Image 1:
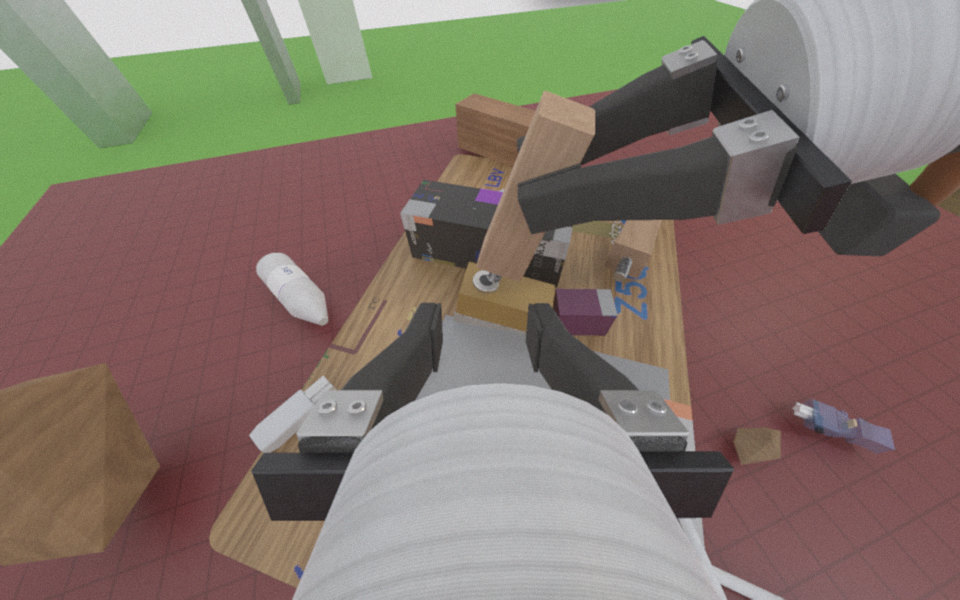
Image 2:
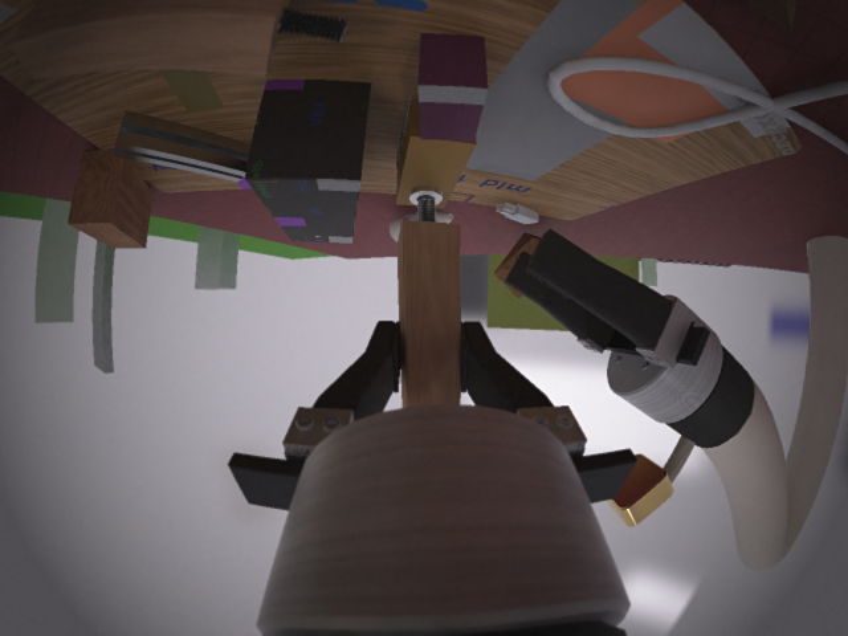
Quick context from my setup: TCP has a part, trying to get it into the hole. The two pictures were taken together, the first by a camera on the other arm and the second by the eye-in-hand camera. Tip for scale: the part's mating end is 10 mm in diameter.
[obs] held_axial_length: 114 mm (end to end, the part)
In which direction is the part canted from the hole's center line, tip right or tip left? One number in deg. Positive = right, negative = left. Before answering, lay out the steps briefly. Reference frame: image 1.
Tip at (493, 277)
50 mm back along its center line: (516, 225)
If it were straight, that would be at (510, 223)
The difference has a component of 6.9 px right
At about 1.74 px/mm, that's 6.9 / 1.74 = 4.0 mm
Its rear end leans asin(4.0 / 50) = 5° that way, so its tip points left
Answer: -5

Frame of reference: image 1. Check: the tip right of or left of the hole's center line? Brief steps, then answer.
Tip at (493, 277), hole at (486, 280)
Gap along the axis ≈ 4.3 mm
Pushed straight in, it lands at (492, 281)
Its miss has a component of 6.2 px right
Scale that way ≈ 1.4 px/mm
Offset = 6.2 / 1.4 = 4.4 mm
Answer: Right

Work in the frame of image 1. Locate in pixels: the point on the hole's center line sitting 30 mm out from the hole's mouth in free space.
(494, 251)

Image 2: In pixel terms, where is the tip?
(426, 202)

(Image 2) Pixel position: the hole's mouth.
(425, 199)

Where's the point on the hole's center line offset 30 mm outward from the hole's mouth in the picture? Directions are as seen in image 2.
(425, 247)

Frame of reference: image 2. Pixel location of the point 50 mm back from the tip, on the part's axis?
(427, 286)

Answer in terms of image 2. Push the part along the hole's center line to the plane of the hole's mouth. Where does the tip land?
(426, 195)
